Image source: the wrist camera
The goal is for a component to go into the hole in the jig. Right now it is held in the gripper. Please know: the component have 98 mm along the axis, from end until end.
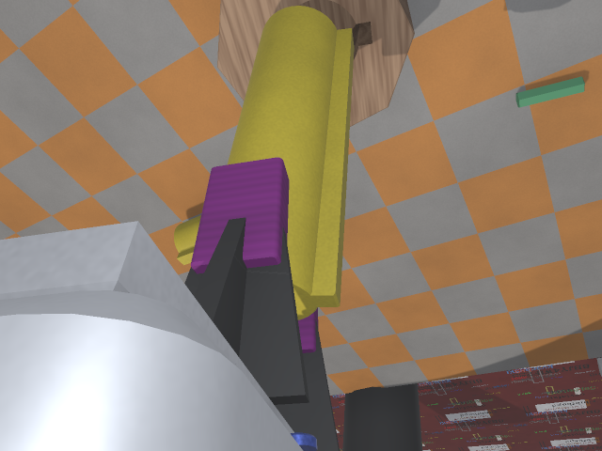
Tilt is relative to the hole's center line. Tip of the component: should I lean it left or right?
Right.
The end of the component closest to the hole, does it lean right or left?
It leans left.
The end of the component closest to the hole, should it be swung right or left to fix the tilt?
It should be swung right.
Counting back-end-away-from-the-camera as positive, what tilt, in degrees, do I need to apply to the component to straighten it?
-13 degrees
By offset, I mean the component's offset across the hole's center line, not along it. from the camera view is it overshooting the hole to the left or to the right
to the left
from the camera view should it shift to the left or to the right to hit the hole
to the right
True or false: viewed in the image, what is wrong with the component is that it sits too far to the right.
False
